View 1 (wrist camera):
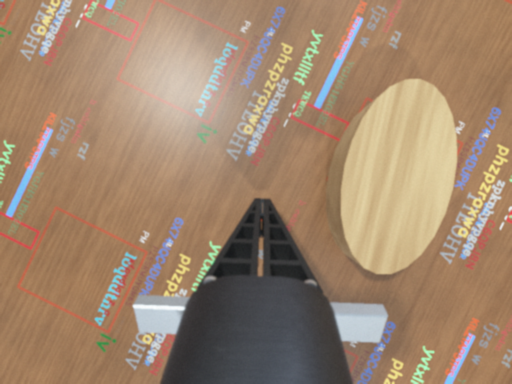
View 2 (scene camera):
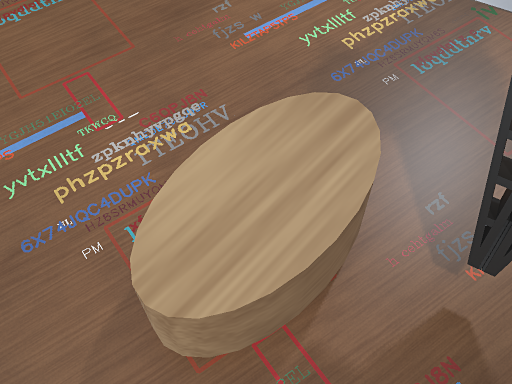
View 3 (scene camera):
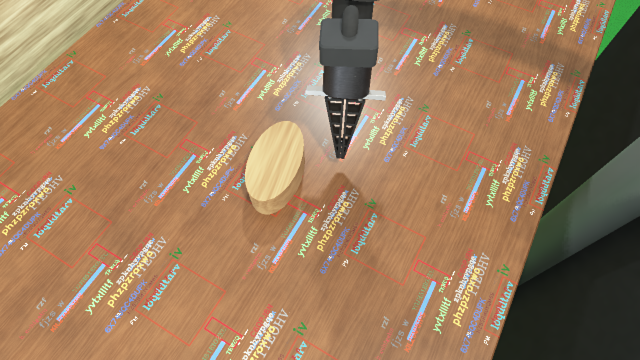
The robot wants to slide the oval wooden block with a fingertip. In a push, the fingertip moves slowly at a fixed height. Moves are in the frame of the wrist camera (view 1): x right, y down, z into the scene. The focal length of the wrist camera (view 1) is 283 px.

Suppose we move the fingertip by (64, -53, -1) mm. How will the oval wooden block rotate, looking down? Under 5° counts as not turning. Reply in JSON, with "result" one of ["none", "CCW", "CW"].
{"result": "CW"}

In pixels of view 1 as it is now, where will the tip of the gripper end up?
(361, 127)

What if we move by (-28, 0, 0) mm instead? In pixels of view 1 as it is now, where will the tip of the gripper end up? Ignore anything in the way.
(219, 208)

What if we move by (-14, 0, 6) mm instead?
(241, 208)

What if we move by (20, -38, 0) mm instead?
(293, 151)

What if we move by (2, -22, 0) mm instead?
(265, 175)

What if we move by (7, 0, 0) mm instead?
(273, 208)

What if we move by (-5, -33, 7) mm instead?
(254, 160)
